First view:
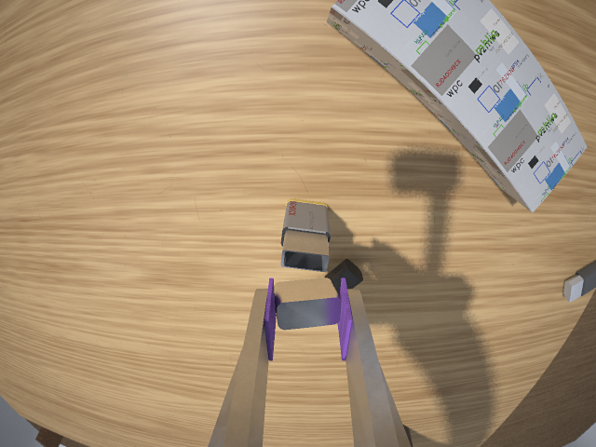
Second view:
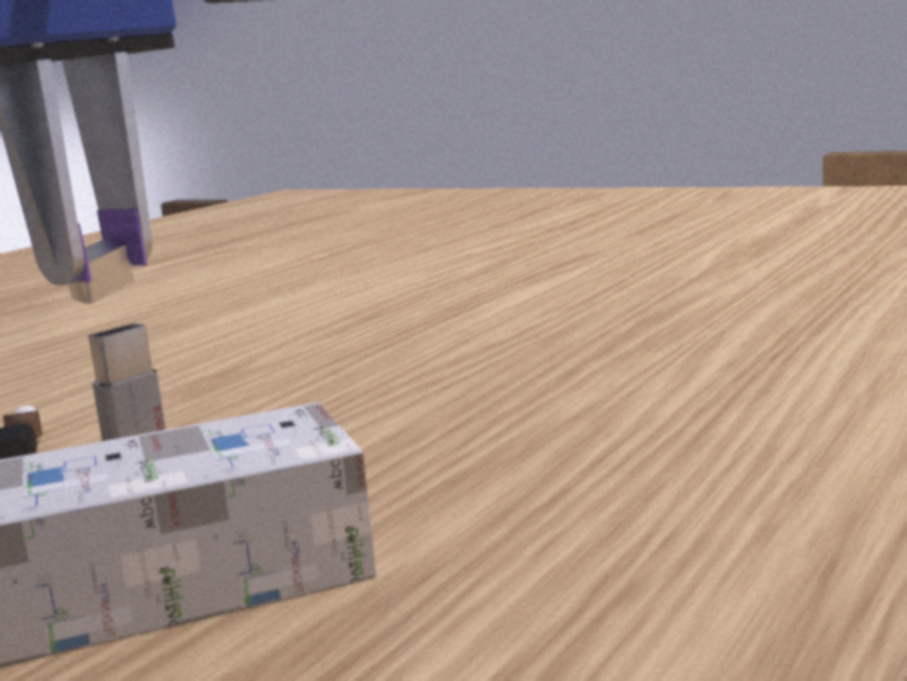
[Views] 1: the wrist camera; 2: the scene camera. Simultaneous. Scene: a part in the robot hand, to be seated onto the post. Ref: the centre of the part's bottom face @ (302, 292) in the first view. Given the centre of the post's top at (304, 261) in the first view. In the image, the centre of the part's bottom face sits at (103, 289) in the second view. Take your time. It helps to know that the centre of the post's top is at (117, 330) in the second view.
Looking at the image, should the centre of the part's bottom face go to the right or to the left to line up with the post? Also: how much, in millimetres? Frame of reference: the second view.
Right, 2.8 mm

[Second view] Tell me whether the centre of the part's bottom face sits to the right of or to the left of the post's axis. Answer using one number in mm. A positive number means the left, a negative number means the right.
+2.8

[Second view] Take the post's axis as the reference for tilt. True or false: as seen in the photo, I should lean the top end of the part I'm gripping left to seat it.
False

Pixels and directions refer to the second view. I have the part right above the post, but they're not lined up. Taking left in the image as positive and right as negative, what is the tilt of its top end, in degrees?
2°

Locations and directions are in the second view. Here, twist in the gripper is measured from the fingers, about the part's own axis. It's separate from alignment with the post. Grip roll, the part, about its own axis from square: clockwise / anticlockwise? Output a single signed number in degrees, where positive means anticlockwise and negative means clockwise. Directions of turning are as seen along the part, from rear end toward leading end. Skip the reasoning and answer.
+1

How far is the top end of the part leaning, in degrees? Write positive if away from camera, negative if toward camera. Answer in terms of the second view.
-14°

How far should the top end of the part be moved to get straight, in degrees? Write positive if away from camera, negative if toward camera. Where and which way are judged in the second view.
+14°

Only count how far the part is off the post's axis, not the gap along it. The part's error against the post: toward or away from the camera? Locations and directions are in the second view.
Away

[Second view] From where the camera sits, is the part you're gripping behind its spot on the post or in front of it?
Behind

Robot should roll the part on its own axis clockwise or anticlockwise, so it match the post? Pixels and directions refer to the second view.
clockwise

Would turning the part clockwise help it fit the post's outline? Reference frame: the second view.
Yes.
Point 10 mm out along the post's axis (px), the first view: (304, 274)
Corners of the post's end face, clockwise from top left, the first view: (282, 249), (329, 255), (326, 272), (280, 266)
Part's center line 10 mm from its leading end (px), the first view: (306, 305)
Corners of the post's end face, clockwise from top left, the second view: (86, 335), (133, 322), (147, 325), (100, 338)
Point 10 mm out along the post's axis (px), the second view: (113, 305)
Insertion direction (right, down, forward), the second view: [0.08, 0.96, 0.25]
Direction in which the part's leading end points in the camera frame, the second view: [0.04, 0.87, 0.49]
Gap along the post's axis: 16.1 mm
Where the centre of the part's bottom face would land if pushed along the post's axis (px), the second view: (109, 329)
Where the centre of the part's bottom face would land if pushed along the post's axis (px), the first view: (303, 270)

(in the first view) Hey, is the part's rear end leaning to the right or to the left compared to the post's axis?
Right

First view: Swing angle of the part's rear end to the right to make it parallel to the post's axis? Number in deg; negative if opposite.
-11

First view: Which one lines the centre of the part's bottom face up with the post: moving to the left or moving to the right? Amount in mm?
Right, 0.4 mm

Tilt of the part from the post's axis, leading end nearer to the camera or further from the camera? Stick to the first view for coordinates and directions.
Further

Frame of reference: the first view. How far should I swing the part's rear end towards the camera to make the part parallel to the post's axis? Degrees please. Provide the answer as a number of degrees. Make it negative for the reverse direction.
-10

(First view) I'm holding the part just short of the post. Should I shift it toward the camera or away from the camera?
I should shift it toward the camera.

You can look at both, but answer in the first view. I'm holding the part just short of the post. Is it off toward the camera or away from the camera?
It's off away from the camera.
